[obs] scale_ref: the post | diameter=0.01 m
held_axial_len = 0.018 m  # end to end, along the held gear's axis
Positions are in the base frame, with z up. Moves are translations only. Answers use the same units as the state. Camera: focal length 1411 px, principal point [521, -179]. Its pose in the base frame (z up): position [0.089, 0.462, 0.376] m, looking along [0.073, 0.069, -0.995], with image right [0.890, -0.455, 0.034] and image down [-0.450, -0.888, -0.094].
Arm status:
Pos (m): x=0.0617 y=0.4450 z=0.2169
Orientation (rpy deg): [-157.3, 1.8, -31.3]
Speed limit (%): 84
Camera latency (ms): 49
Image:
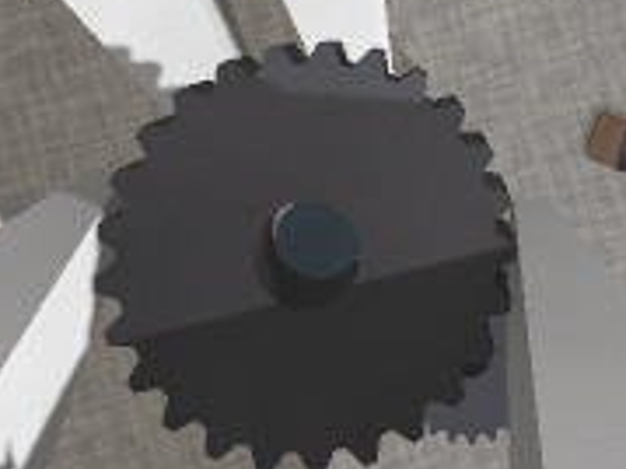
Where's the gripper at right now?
x=0.0617 y=0.4450 z=0.2169
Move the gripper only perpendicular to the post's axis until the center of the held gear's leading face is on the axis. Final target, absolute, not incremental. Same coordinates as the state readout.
x=0.0595 y=0.4435 z=0.2170
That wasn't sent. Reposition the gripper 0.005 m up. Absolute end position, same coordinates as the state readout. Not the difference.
x=0.0617 y=0.4450 z=0.2219
